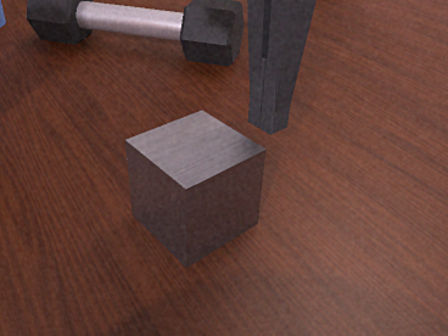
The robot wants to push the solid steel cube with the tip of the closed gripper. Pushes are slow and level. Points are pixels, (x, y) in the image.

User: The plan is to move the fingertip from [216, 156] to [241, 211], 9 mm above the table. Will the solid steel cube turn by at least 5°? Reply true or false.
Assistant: true
